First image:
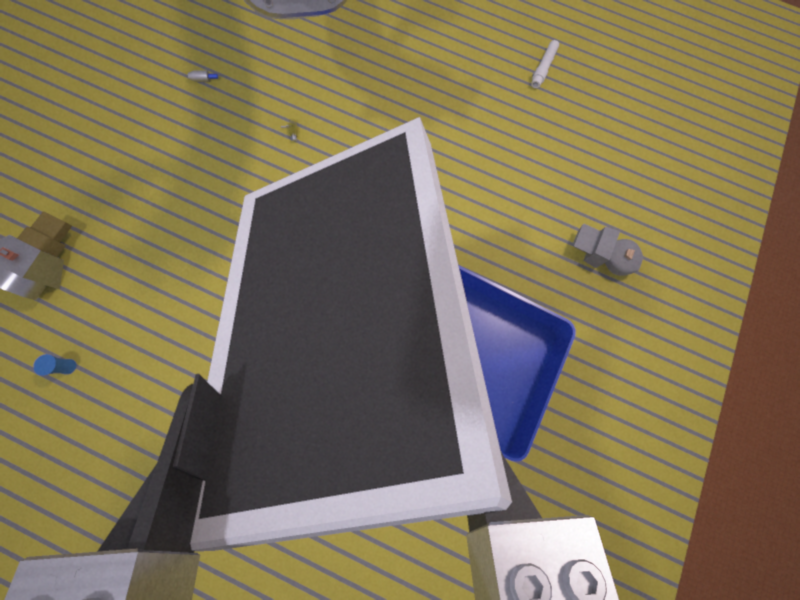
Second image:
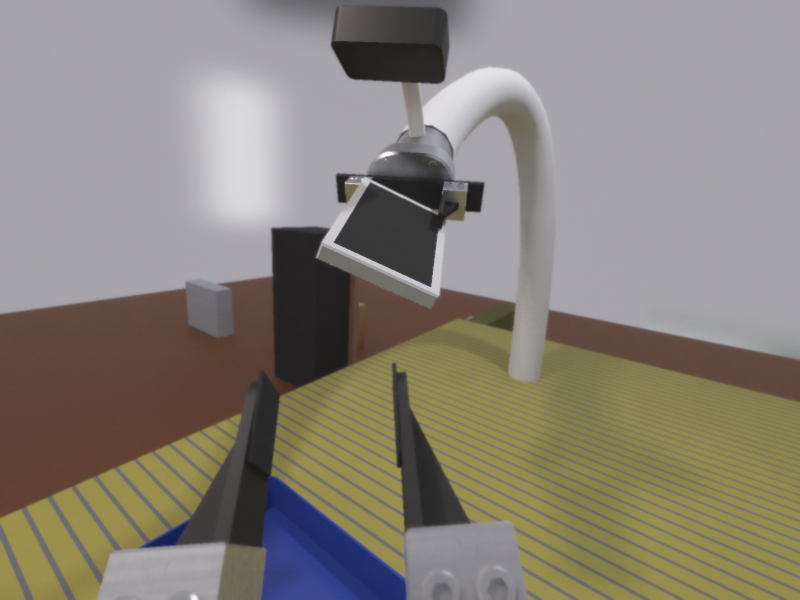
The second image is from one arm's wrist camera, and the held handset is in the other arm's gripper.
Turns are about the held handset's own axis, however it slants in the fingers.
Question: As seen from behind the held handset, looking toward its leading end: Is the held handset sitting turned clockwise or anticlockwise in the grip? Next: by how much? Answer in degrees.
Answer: 24° anticlockwise
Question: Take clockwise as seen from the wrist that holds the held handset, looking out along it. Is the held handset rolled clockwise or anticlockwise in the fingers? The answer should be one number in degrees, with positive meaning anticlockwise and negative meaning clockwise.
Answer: 24
